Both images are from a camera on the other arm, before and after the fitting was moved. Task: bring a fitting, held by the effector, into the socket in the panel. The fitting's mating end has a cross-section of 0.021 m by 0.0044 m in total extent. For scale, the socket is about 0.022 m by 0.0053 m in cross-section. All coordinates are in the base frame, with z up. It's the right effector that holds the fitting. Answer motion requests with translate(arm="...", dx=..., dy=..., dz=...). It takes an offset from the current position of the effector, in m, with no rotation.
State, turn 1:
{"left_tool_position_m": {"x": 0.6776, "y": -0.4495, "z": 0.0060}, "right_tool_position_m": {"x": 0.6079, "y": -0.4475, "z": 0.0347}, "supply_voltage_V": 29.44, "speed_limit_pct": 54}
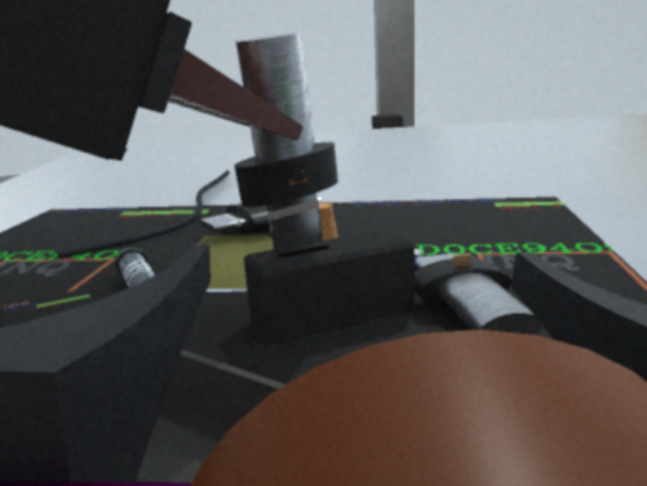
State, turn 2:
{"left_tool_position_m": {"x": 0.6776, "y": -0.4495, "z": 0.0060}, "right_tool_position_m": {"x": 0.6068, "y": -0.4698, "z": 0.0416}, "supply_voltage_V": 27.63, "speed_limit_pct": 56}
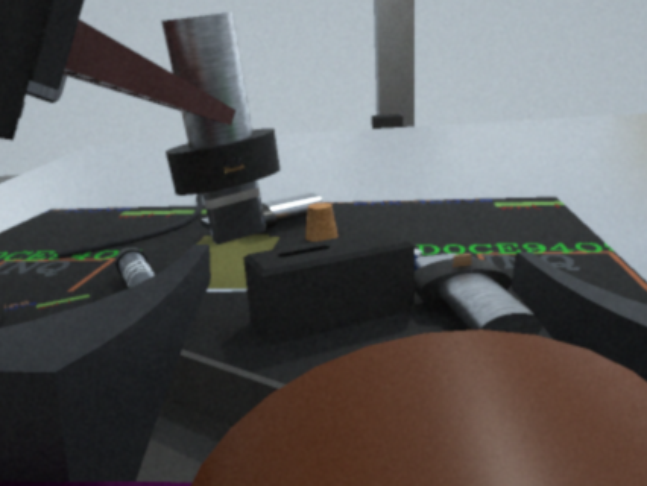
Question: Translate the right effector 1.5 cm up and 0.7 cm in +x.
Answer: translate(arm="right", dx=0.0070, dy=0.0000, dz=0.0150)
